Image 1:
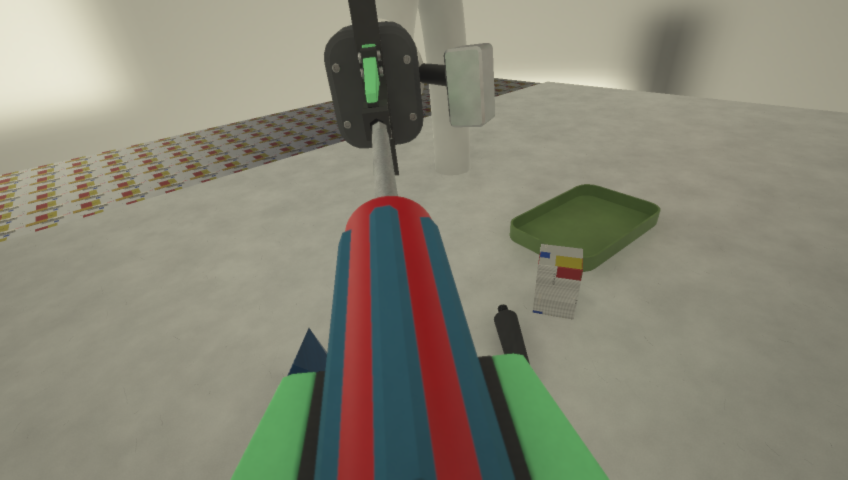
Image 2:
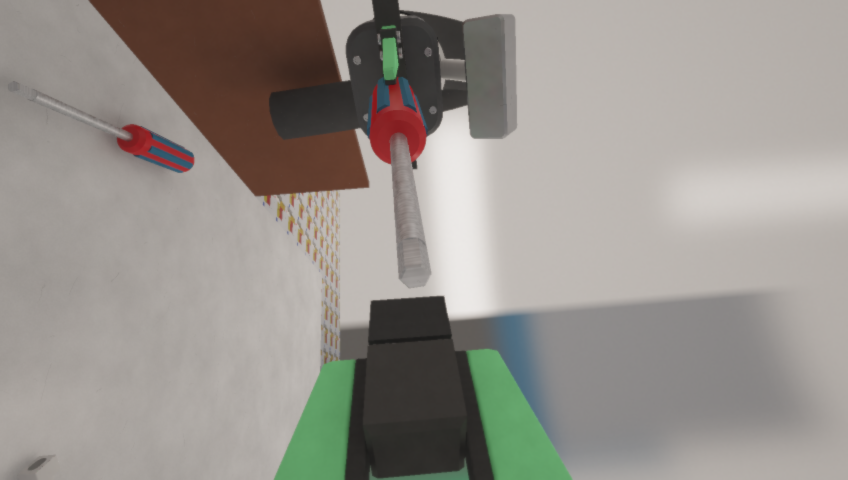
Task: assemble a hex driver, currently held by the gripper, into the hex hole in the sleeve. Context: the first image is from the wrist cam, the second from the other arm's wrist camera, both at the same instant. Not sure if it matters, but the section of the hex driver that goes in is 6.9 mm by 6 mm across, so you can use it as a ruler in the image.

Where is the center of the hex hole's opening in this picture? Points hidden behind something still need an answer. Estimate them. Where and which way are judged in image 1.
(377,126)

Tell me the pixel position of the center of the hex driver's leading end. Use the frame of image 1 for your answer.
(379,129)

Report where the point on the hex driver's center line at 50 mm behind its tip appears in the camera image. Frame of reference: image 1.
(384,175)

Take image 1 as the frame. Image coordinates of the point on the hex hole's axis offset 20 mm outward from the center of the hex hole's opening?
(376,139)

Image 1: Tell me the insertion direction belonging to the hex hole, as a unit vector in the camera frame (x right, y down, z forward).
[-0.10, -0.54, 0.84]

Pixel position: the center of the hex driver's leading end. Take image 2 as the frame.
(415,277)

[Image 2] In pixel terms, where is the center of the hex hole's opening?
(409,322)

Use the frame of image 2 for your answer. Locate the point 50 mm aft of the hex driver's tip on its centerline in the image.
(403,177)

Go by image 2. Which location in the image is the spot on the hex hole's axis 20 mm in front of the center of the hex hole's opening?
(405,260)

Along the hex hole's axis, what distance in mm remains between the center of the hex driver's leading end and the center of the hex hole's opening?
11.5 mm

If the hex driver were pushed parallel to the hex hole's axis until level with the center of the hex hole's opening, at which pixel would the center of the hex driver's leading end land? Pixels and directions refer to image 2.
(419,316)

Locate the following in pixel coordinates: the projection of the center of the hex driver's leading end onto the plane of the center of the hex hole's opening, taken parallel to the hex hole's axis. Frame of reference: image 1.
(379,121)

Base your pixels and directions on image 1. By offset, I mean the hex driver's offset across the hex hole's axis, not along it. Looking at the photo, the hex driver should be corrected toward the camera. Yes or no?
No

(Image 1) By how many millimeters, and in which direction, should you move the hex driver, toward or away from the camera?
2.0 mm away from the camera

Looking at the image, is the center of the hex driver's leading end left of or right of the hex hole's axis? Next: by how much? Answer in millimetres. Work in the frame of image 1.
right, 1.1 mm

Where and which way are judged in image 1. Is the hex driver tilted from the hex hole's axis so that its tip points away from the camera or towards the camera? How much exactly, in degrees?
towards, 1 degree

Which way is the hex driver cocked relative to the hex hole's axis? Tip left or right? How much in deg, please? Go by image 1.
left, 2 degrees

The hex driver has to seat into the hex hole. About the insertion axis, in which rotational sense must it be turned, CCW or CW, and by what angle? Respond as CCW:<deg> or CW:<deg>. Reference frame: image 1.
CCW:5

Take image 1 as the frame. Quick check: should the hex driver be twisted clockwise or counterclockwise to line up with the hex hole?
counterclockwise
